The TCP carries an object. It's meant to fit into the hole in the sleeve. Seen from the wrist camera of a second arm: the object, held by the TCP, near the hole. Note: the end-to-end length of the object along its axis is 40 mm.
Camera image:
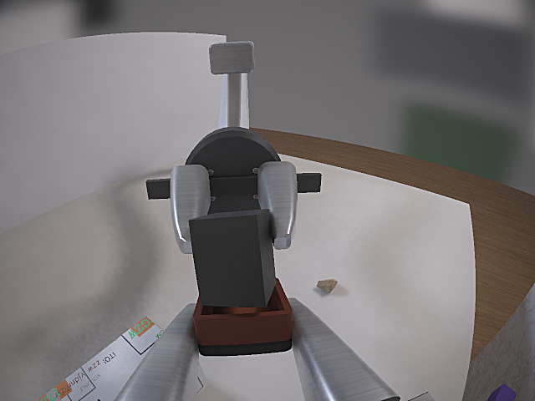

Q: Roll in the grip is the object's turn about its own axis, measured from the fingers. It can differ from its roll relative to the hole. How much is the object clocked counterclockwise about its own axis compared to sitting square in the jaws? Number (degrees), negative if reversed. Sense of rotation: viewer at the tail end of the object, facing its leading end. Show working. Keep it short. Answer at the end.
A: Across its leading end, its midline runs from [213, 293] to [271, 293]
Square in the fingers, that would run from [211, 296] to [271, 290]
So it's rolled about 17° clockwise
Answer: -17

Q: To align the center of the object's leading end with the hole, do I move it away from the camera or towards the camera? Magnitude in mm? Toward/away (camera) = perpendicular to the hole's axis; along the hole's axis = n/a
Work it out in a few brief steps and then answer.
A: Leading end at [241, 294], hole at [241, 295]
Gap along the axis ≈ 3.8 mm
Pushed straight in, it lands at [241, 300]
Its miss has a component of 5.3 px towards the camera
Scale that way ≈ 0.85 px/mm
Offset = 5.3 / 0.85 = 6.2 mm
Answer: Away, 6.2 mm

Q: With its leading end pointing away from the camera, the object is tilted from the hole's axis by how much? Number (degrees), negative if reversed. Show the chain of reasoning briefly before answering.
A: If it were straight, the object would be seen about 64° from end-on
It's seen about 68° from end-on
Its tail end leans 68 - 64 = 4° away from the camera, so its leading end points towards the camera
Answer: -4

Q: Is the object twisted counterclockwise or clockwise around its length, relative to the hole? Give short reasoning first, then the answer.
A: Across its leading end, its midline runs from [213, 293] to [271, 293]
Matched to the hole, that would run from [211, 296] to [271, 290]
So it's rolled about 17° clockwise
Answer: Clockwise

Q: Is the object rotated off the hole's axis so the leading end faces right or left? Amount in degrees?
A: Right, 3°

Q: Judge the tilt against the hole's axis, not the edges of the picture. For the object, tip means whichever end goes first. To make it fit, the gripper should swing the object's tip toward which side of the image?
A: Left
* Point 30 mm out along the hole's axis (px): [238, 240]
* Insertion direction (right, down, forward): [0.04, 1.00, 0.08]
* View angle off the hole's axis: 64°
